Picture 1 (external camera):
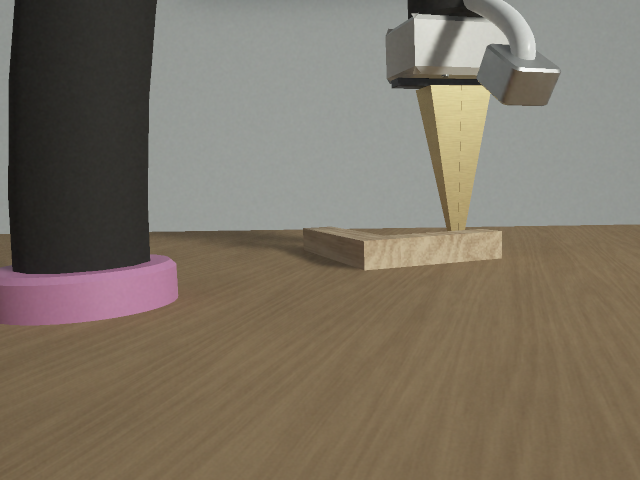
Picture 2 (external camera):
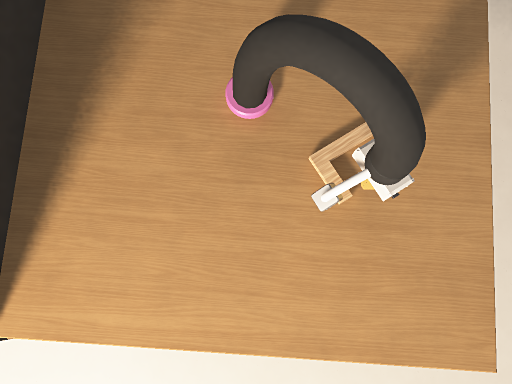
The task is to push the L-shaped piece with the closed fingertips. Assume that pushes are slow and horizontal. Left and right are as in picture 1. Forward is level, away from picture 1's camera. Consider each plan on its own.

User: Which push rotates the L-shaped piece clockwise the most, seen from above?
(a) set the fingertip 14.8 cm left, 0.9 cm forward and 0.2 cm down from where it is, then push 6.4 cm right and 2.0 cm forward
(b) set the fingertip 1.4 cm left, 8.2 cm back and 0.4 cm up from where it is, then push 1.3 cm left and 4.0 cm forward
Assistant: (a)

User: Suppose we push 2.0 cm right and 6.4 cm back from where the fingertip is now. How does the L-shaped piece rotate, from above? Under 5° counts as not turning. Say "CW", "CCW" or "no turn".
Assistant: CW

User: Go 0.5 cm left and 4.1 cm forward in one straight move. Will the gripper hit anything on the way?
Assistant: No

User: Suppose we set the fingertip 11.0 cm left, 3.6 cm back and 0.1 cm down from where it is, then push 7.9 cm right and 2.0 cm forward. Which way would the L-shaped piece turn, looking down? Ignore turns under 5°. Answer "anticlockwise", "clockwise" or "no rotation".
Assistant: no rotation

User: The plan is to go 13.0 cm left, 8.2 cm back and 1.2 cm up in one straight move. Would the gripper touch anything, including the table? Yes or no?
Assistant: Yes

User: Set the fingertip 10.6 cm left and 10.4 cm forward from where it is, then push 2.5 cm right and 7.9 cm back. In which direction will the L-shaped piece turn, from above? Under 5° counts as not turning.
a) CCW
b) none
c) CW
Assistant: b
